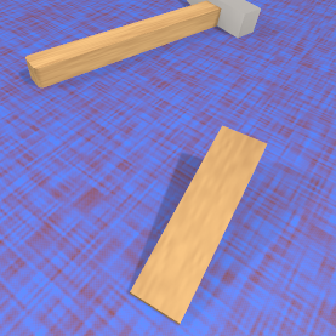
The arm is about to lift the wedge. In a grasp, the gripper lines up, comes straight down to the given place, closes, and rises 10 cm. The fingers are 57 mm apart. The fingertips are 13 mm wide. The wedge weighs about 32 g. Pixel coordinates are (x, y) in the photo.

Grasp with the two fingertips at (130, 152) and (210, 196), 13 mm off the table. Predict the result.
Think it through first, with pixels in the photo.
Way in: a finger hits the wedge at (218, 180).
Answer: A finger hits the wedge on the way in.
